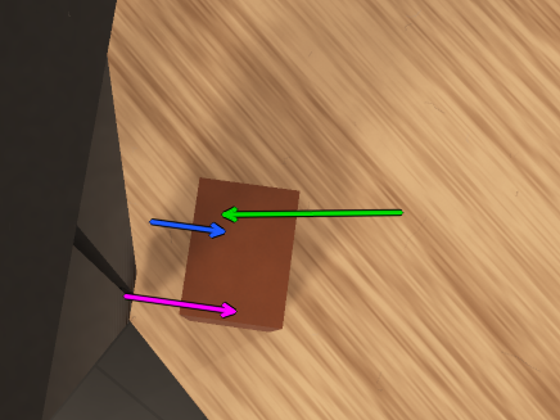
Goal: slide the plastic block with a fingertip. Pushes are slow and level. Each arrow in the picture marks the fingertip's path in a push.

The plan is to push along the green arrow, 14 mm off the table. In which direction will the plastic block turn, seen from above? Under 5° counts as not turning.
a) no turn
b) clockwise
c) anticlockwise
c
